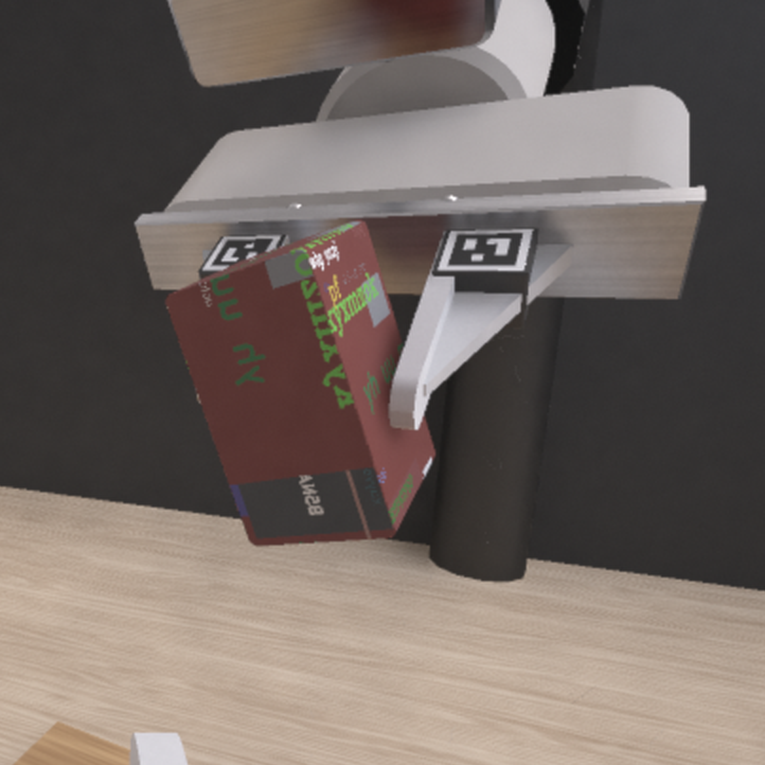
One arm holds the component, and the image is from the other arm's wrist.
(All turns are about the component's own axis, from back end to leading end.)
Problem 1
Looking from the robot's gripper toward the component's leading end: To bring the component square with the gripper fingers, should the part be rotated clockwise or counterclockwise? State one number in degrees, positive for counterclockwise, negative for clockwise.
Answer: 18

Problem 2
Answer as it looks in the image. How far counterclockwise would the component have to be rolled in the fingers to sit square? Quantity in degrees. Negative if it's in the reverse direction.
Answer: -18

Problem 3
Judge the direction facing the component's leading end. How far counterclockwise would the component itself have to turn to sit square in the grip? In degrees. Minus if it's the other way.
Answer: -18

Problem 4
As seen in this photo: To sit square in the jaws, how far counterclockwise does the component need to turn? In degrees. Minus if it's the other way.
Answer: -18
